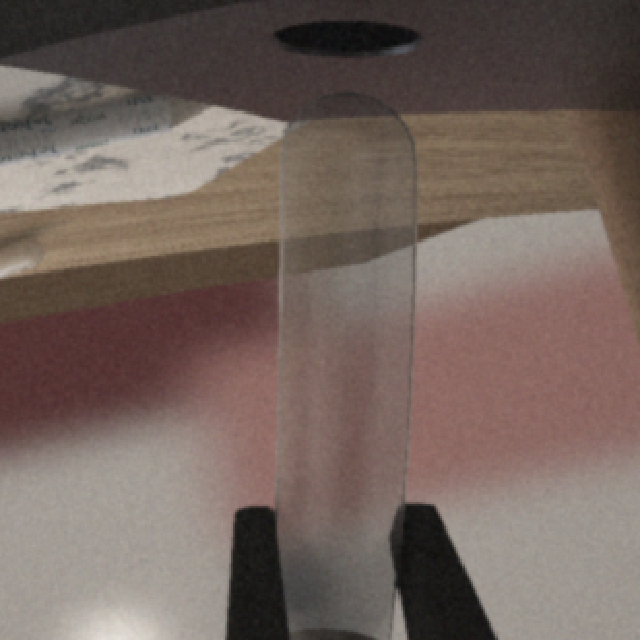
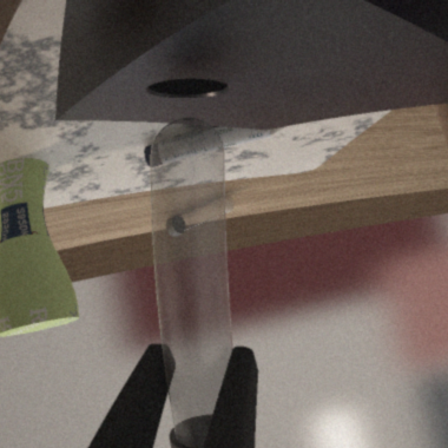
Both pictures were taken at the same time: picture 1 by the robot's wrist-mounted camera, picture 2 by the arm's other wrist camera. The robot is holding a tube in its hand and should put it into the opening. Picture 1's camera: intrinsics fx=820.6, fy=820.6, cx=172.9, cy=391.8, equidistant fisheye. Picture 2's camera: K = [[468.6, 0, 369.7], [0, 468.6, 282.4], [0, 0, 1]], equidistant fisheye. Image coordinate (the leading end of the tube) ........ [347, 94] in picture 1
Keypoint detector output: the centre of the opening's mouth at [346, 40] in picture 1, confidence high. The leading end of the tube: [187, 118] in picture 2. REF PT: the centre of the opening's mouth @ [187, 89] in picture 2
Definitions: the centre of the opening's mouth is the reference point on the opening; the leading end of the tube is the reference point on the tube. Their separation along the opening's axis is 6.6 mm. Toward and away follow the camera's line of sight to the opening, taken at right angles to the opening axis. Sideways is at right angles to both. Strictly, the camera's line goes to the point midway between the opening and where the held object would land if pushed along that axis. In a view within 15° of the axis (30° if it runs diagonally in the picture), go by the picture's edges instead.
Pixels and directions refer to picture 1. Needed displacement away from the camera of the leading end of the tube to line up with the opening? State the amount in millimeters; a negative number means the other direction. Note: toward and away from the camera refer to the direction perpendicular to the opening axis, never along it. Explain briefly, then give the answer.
Picture 1: tip at [347, 94], opening at [346, 40]
Picture 2: tip at [187, 118], opening at [187, 89]
Let g be the gap along the axis, d the offset away from picture 1's camera, and s the offset to the right in picture 1
s ≈ 0.0 mm
In picture 1 it looks 6.4 mm out along the axis: 0.97 g + 0.24 d = 6.4
In picture 2 it looks 0.1 mm across the axis (right is positive): 0.56 d + 0.83 s = 0.1
Solving: g = 6.6 mm, d = 0.2 mm
=> -0.2
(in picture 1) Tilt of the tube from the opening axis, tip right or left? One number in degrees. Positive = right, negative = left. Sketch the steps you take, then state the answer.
Tip at [347, 94]
50 mm back along its center line: [339, 507]
If it were straight, that would be at [338, 507]
The difference has a component of 0.4 px right
At about 8.02 px/mm, that's 0.4 / 8.02 = 0.0 mm
Its tail end leans asin(0.0 / 50) = 0° that way
=> 0
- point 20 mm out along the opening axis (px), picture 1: [348, 206]
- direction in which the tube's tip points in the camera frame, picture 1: [0.00, -0.98, -0.18]
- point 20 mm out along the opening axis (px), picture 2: [186, 180]
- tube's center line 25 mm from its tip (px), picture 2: [189, 234]
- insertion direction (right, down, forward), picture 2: [0.00, -0.98, -0.18]
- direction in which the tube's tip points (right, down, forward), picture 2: [0.00, -0.98, -0.18]
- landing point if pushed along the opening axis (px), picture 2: [188, 89]
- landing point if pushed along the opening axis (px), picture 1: [346, 40]
